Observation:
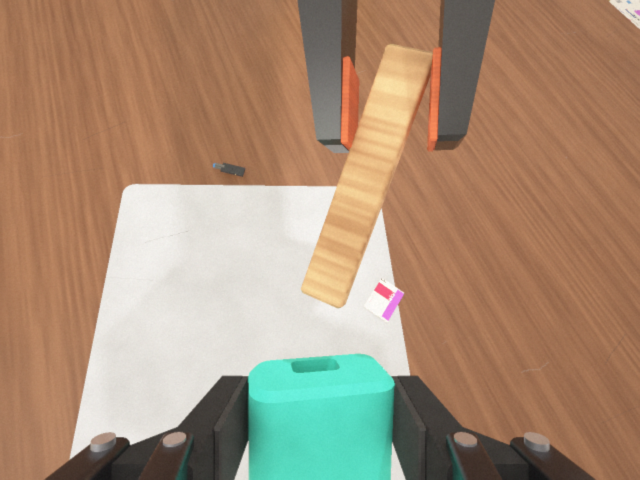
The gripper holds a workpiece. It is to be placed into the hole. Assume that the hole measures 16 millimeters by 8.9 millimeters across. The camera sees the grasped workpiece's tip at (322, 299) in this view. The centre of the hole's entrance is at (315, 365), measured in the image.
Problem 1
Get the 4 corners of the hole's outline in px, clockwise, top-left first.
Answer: (289, 361), (334, 358), (341, 369), (293, 373)

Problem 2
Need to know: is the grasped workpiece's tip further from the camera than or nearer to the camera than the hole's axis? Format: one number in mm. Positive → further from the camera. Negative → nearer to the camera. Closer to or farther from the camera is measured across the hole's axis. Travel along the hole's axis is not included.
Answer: -7.7

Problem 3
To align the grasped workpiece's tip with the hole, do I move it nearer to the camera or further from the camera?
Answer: Further

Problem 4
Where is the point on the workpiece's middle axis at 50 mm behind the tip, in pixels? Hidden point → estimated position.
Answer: (379, 142)

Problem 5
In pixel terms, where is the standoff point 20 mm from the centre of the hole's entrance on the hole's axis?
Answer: (316, 307)

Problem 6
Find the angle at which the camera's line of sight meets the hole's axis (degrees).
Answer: 64.9°

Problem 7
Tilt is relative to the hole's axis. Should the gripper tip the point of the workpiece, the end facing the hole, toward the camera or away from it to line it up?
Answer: Toward the camera

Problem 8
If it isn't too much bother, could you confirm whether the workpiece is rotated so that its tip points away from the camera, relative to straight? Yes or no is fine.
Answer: Yes

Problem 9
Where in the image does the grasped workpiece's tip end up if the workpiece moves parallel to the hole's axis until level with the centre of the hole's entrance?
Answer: (320, 376)

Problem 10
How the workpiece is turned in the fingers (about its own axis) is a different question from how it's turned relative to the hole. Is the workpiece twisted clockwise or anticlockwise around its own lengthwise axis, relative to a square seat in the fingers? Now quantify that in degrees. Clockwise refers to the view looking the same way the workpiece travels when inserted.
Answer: Clockwise, 2.0°

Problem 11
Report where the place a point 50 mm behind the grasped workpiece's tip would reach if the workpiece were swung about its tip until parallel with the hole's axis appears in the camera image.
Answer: (325, 133)

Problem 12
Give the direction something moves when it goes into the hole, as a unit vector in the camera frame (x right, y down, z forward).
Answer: [-0.02, 1.00, 0.08]

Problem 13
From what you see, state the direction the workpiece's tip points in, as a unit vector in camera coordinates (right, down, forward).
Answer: [-0.33, 0.94, 0.11]

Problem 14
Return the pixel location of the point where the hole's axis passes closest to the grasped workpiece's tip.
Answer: (316, 293)

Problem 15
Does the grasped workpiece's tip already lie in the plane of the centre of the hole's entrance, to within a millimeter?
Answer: No

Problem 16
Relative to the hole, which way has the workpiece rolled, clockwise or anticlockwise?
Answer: Clockwise

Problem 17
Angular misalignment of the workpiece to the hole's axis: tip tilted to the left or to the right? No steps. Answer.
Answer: Left

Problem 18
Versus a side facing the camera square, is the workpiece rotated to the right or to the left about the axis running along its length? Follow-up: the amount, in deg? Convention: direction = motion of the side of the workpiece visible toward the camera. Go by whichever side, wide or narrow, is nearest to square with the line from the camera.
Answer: Left, 12.4°

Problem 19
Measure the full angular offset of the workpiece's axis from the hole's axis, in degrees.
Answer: 18.4°
